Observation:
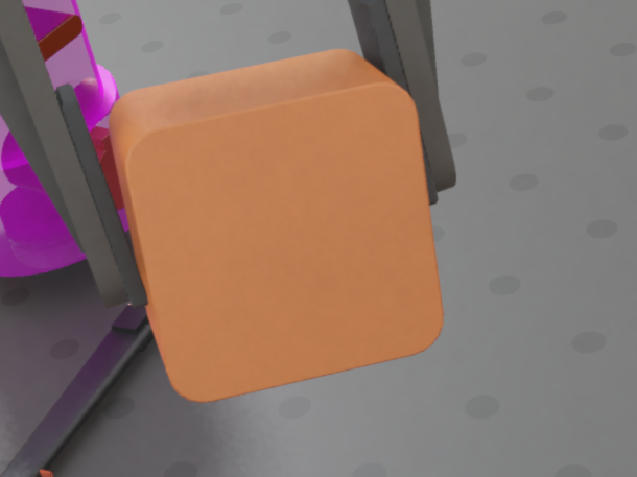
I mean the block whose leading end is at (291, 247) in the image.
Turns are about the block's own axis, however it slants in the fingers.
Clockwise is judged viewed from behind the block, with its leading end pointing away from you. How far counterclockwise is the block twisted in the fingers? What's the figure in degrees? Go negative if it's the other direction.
+7

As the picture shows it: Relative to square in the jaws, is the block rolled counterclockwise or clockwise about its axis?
clockwise

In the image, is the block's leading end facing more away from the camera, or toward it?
toward

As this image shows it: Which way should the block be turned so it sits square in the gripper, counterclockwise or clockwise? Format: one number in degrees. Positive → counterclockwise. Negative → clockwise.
+7
